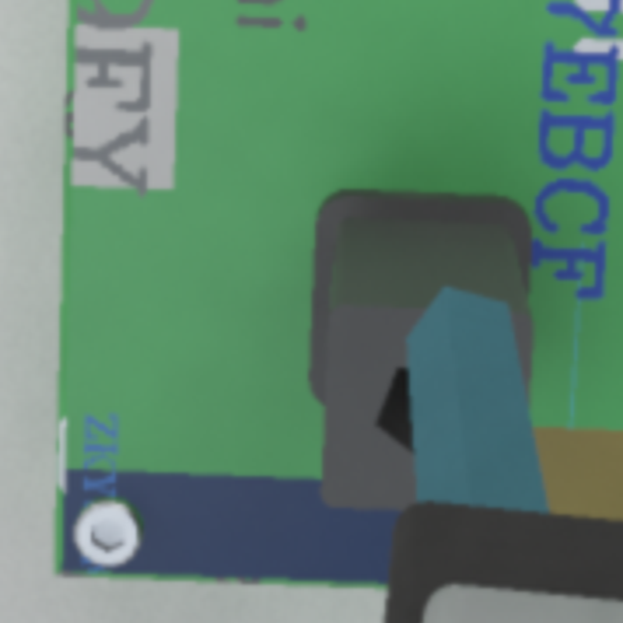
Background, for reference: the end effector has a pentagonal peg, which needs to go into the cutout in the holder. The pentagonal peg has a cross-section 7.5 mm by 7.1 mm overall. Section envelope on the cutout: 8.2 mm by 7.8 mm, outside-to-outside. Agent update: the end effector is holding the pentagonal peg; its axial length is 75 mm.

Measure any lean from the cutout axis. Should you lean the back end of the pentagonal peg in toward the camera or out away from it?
toward
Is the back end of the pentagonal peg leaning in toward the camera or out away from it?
away
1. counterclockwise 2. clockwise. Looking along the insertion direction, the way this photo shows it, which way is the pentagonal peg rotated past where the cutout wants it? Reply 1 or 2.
2
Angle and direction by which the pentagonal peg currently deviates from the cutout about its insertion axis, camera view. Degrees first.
13.8° clockwise
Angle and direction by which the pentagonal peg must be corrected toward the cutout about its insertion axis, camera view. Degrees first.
13.8° counterclockwise
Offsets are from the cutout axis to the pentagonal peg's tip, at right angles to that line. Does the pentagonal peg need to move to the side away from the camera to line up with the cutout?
Yes
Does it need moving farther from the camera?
Yes.
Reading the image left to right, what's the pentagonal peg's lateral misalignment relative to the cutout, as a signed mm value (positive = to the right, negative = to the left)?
+3.2 mm
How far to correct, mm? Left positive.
3.2 mm
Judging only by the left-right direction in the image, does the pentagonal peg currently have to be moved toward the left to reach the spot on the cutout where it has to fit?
Yes
